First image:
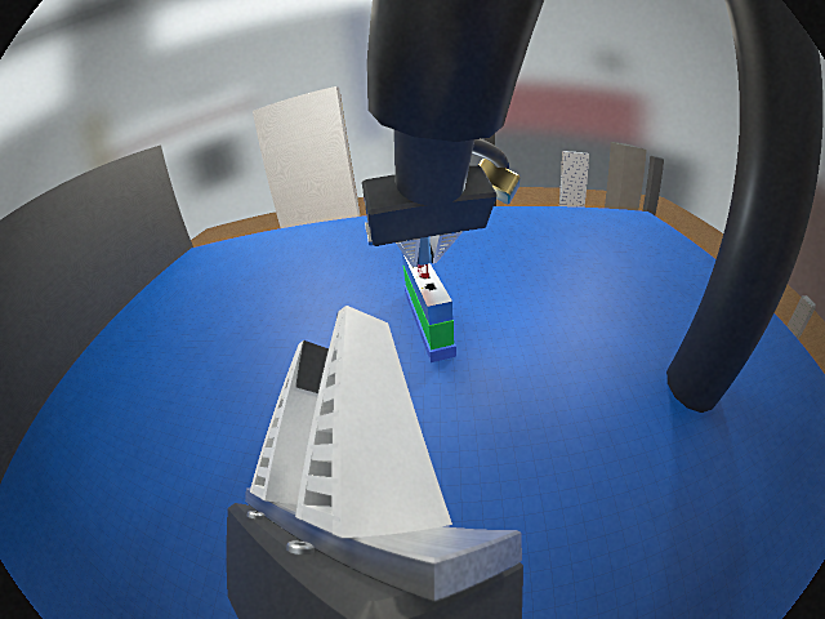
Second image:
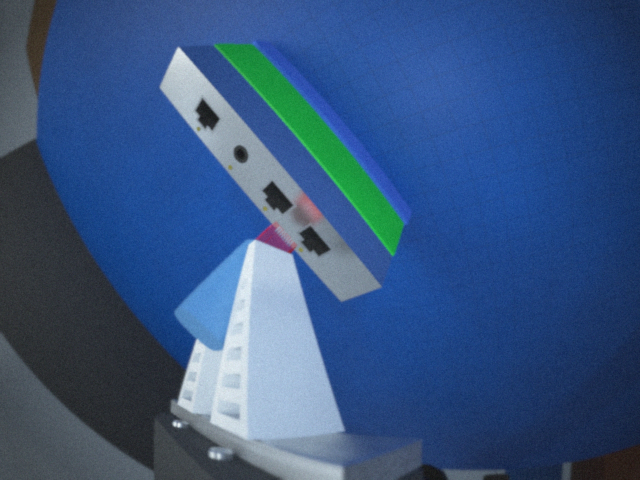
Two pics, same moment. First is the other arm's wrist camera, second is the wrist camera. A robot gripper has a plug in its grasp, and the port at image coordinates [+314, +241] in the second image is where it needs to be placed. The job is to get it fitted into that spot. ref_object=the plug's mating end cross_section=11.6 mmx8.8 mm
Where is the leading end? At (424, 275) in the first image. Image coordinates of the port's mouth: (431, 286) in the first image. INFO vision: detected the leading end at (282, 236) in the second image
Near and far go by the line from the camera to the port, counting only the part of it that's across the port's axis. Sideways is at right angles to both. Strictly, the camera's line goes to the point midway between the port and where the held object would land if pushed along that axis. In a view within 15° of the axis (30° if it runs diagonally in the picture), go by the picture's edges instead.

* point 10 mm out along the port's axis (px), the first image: (430, 277)
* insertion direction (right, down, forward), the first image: [0.10, 0.81, 0.58]
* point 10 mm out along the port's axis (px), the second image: (303, 256)
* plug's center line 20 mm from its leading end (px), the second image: (251, 270)
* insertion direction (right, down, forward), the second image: [0.39, -0.53, 0.75]
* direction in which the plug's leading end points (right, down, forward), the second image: [0.38, -0.53, 0.76]
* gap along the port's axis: 8.1 mm
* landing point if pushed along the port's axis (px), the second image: (292, 225)
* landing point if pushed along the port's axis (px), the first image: (425, 282)
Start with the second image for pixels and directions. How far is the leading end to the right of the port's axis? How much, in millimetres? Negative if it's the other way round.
-10.6
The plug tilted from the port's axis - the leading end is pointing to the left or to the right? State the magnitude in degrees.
0 degrees
